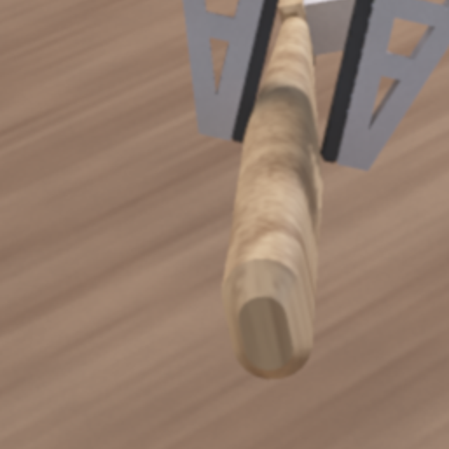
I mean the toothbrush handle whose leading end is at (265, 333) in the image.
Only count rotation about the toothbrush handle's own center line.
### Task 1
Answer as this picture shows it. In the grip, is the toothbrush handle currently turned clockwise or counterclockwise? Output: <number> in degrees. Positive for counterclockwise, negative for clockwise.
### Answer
24.2
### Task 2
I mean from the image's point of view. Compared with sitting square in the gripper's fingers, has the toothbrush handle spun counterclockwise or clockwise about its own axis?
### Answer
Counterclockwise
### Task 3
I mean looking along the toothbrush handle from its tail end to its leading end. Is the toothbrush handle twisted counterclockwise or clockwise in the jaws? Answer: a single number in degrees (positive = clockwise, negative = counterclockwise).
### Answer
24.2
